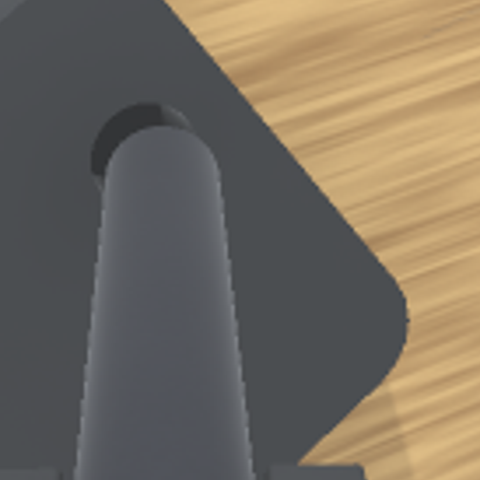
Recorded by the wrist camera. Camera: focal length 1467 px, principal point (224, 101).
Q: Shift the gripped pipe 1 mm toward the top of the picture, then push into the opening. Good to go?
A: Not yet. Swing the gripped pipe's rear end 18° to the right, pivoting on its leading end. Then make that move, and guide it straight in.
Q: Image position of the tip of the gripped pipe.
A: (162, 180)
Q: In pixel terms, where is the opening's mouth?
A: (144, 156)
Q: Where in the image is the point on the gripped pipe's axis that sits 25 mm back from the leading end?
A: (163, 258)
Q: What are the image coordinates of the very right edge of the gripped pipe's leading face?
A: (218, 179)
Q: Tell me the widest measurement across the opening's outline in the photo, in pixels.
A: 111
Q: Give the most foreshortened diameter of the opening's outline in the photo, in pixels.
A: 101
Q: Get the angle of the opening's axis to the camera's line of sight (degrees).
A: 25
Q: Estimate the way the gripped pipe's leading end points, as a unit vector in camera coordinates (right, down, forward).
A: [-0.04, -0.29, 0.96]
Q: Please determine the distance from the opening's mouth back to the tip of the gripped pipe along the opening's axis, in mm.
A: 7
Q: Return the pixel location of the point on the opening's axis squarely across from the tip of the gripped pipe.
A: (162, 173)
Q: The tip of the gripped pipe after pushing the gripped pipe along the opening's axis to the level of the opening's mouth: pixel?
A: (144, 163)
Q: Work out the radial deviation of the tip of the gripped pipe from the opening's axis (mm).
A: 1
